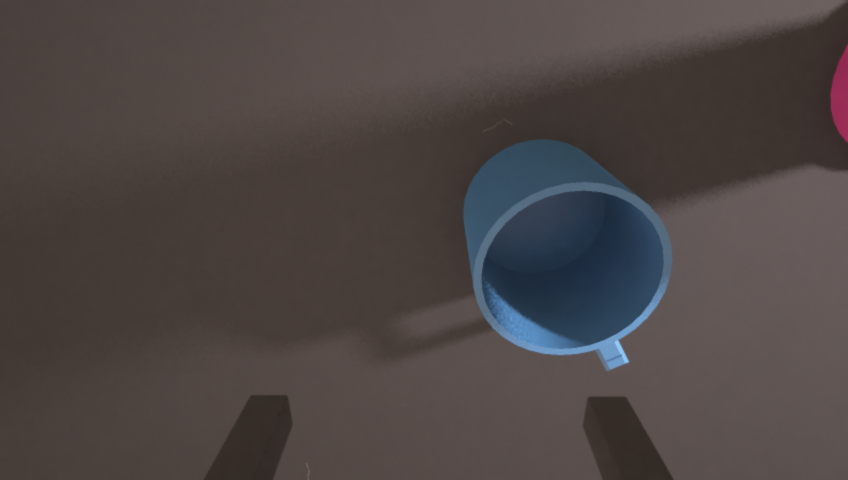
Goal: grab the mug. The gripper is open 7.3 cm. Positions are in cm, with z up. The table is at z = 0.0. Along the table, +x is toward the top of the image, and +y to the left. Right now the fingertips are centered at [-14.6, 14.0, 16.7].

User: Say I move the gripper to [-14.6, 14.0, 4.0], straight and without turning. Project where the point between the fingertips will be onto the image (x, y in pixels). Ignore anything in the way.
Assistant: [435, 219]

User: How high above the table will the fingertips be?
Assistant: 4.0 cm

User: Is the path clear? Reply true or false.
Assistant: true

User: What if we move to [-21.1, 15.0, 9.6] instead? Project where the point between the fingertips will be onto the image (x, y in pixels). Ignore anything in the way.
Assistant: [412, 401]
